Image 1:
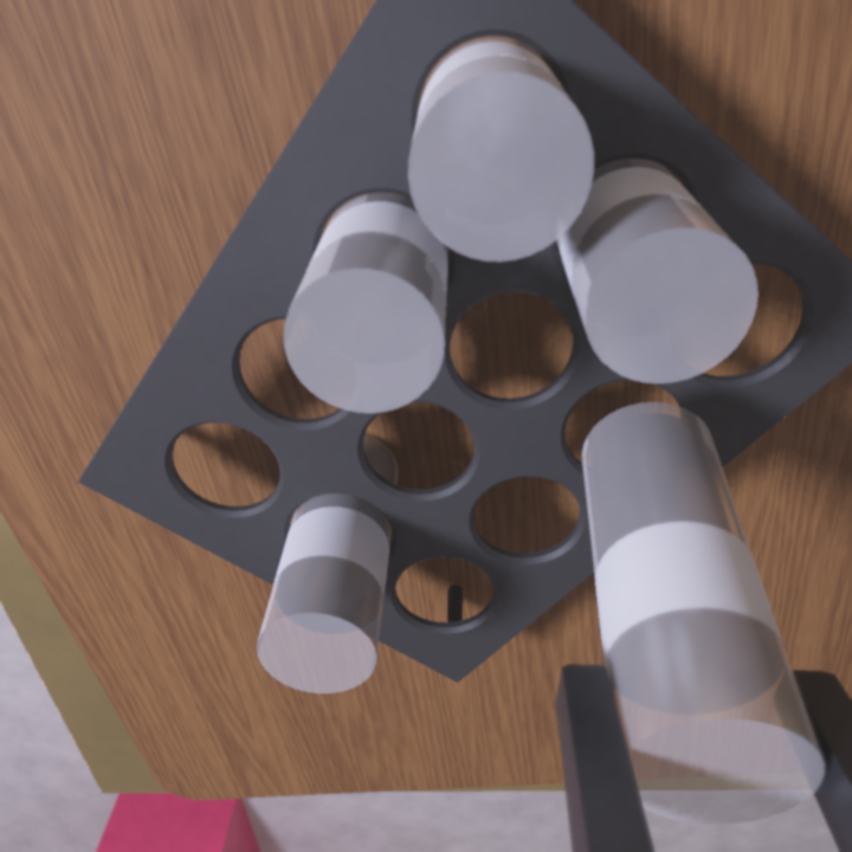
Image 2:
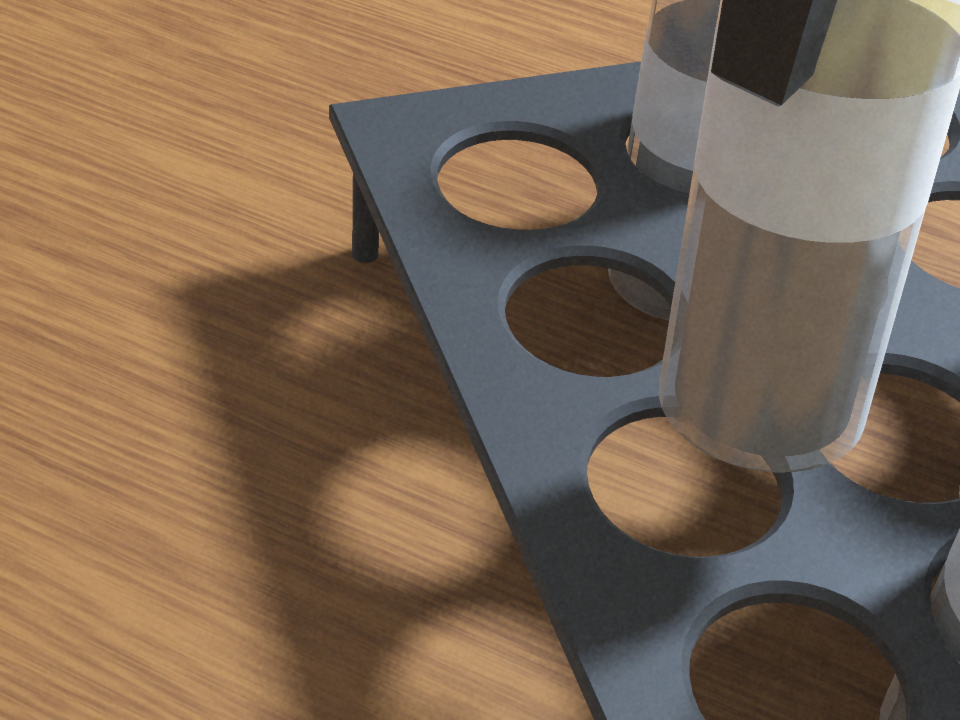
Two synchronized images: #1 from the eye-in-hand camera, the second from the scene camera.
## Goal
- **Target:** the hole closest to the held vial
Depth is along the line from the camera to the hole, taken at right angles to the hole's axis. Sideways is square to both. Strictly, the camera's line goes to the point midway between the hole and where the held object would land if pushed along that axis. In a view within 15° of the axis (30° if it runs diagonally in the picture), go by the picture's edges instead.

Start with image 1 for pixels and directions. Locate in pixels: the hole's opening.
[624, 433]
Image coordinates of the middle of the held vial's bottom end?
[646, 451]
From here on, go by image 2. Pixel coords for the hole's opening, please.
[686, 472]
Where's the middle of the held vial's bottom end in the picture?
[760, 406]
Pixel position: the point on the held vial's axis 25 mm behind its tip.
[794, 247]
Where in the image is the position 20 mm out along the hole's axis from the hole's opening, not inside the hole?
[711, 370]
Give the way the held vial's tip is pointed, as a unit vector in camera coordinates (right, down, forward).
[-0.05, 0.77, 0.63]
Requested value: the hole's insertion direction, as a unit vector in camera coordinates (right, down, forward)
[-0.06, 0.72, 0.70]
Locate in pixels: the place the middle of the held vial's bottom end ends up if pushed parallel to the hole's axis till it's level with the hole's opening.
[734, 498]
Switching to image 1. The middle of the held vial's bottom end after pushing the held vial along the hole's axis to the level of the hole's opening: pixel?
[629, 405]
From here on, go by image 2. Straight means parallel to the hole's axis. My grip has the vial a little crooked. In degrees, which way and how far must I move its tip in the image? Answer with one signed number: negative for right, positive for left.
2°
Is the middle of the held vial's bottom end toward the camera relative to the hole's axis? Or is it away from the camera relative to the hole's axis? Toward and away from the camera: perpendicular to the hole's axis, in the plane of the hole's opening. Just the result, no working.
Toward
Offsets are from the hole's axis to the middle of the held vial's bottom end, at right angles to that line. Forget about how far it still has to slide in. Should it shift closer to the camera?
No
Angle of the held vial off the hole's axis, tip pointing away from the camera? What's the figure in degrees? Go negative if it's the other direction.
-4
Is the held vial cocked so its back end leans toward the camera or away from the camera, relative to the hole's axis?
Away
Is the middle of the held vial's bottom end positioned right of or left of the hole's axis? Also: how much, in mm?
7.1 mm right
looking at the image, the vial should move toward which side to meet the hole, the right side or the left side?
the left side
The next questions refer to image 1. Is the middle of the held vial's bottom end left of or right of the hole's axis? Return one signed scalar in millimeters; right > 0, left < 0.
3.1
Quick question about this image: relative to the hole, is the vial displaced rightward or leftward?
It's displaced rightward.
